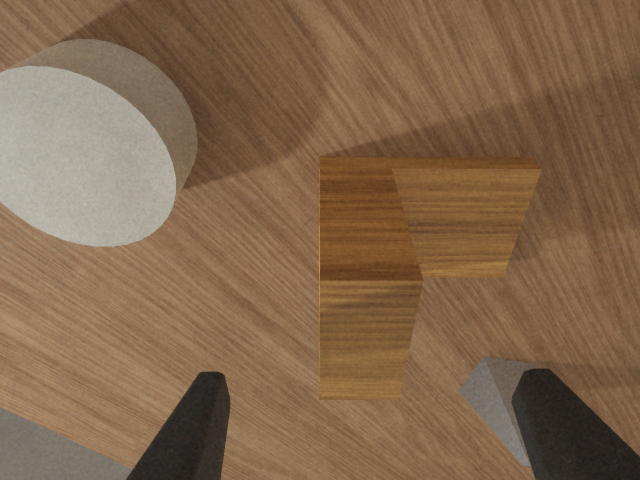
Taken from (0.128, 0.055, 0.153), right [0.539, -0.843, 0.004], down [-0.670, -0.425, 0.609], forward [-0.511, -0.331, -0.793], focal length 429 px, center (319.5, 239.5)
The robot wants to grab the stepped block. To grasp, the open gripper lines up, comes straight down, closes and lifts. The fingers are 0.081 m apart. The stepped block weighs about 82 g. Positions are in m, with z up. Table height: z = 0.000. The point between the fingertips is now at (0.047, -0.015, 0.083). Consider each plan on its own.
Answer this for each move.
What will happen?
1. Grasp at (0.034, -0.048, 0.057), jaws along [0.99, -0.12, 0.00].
It slips out as the fingers close.
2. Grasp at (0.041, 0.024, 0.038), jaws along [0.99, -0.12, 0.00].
It slips out as the fingers close.
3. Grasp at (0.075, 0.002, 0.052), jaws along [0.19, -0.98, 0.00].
It's held firmly, and lifts cleanly.
